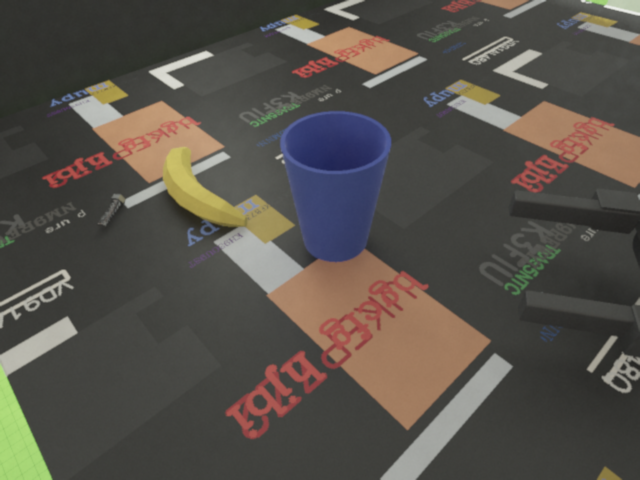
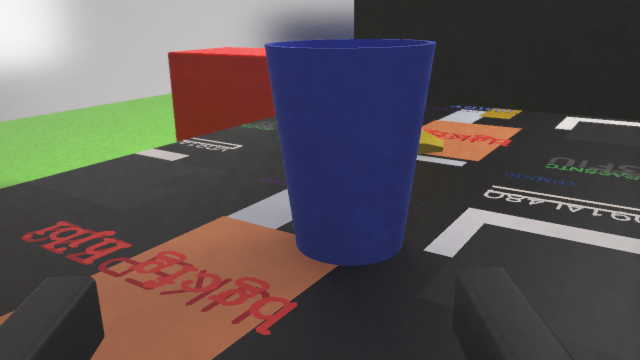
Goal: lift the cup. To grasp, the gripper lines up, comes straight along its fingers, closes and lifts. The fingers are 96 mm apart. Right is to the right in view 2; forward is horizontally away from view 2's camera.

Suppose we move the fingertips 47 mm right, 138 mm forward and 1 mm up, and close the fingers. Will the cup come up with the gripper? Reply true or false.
false
